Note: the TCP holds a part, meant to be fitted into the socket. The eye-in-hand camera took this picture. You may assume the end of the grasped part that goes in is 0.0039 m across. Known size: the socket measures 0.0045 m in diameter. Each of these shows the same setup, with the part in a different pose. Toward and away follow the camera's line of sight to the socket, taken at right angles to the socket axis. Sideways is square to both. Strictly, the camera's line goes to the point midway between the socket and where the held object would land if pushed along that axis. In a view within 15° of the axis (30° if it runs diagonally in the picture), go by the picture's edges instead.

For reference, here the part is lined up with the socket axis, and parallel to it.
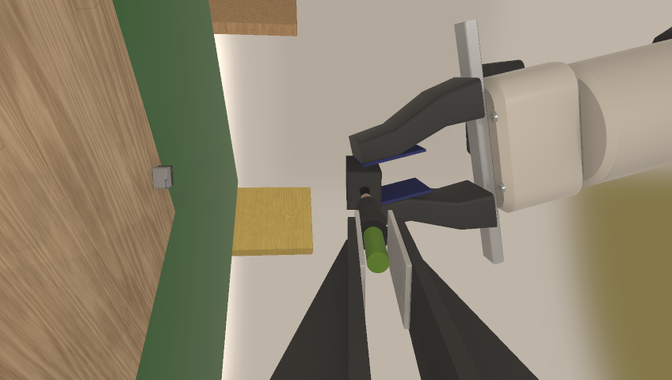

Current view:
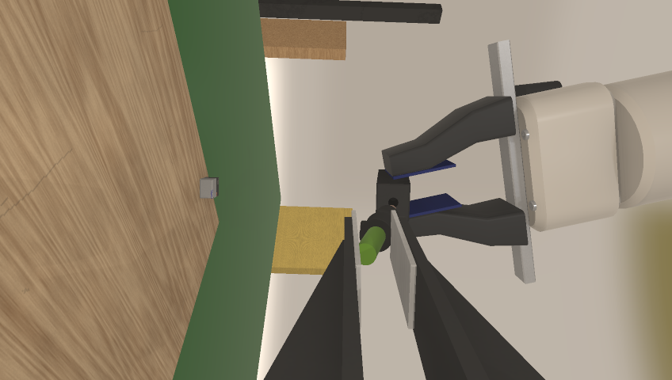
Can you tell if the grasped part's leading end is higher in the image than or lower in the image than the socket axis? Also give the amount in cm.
0.11 cm higher
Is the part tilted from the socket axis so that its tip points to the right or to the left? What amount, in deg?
7° right
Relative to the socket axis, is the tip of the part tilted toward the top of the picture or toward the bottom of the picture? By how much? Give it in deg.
3° down
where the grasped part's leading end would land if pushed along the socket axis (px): [391, 199]

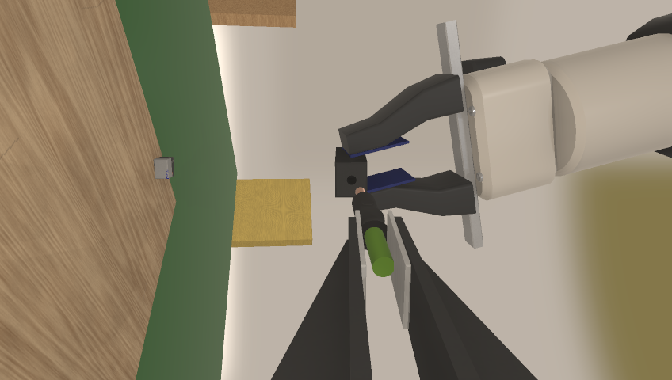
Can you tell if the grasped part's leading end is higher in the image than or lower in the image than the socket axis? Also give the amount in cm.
0.24 cm higher
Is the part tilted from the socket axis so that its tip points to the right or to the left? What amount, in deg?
4° left
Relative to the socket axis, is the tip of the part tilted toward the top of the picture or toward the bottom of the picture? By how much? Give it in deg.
3° up
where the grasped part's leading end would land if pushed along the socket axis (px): [357, 175]

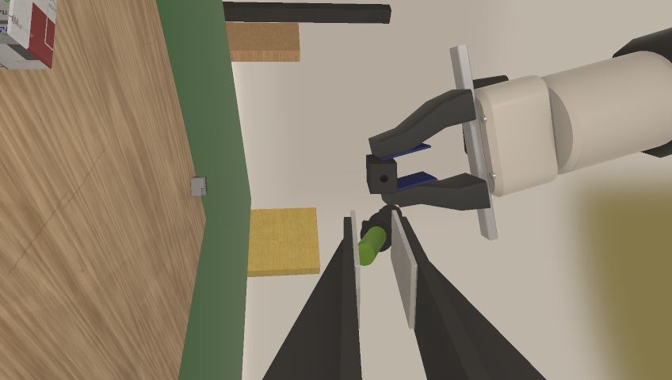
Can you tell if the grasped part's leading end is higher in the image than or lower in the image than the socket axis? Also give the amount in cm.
0.03 cm lower
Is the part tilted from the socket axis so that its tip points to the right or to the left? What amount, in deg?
15° right
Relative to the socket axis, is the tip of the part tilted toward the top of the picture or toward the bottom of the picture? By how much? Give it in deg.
3° down
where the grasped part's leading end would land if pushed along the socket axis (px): [381, 179]

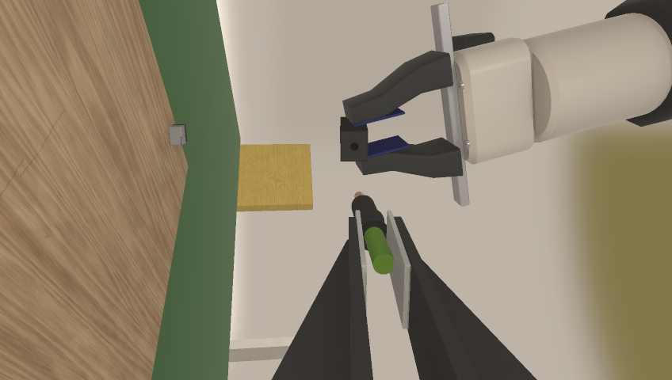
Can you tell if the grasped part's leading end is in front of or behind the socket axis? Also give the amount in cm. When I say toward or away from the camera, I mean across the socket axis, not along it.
0.37 cm behind
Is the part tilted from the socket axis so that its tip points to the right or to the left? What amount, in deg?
5° left
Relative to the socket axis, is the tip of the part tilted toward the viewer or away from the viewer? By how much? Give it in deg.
4° away
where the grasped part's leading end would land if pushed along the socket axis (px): [354, 153]

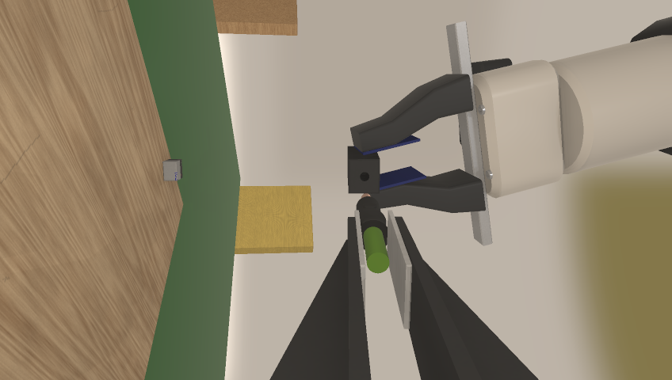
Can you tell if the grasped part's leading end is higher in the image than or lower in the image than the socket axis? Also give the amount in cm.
0.13 cm lower
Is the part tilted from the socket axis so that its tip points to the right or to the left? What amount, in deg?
0°
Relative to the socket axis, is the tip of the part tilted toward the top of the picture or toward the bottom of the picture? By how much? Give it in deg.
0°
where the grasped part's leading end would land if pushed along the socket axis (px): [362, 179]

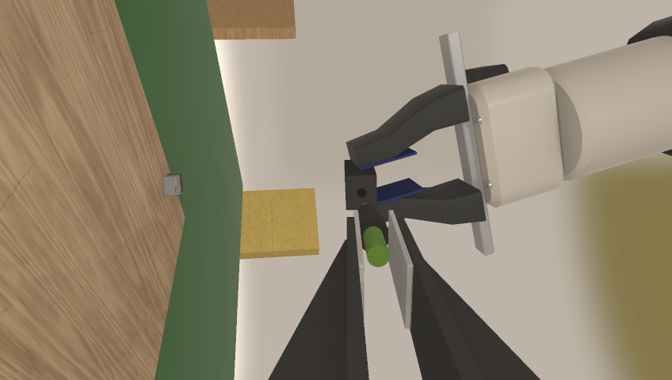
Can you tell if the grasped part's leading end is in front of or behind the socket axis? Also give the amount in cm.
0.13 cm in front
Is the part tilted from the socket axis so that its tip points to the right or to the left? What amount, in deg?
1° left
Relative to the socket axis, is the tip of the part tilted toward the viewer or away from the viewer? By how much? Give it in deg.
6° away
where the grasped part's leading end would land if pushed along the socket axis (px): [362, 189]

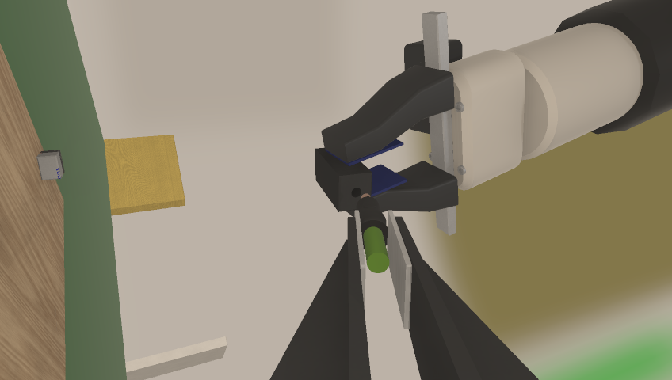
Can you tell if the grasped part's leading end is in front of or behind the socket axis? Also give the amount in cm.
0.14 cm in front
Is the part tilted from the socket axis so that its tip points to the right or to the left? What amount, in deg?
9° right
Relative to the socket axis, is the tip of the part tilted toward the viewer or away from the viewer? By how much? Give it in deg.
18° away
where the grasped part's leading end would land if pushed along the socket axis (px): [356, 188]
